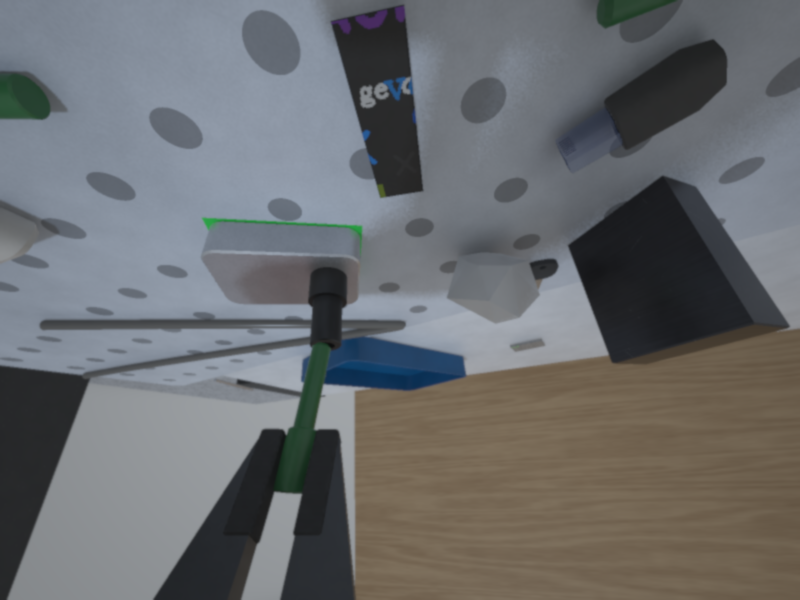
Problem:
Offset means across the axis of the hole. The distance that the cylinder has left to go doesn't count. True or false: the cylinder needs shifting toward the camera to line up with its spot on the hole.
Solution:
False

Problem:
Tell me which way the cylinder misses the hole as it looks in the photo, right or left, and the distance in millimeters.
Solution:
Left, 1.3 millimeters

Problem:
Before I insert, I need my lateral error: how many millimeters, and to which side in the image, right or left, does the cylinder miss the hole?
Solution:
1.3 mm, left

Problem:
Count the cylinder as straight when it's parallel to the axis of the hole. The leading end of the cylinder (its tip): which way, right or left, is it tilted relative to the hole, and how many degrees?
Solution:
Right, 9°

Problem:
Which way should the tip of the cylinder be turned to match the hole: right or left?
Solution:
Left

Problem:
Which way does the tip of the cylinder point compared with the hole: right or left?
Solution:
Right
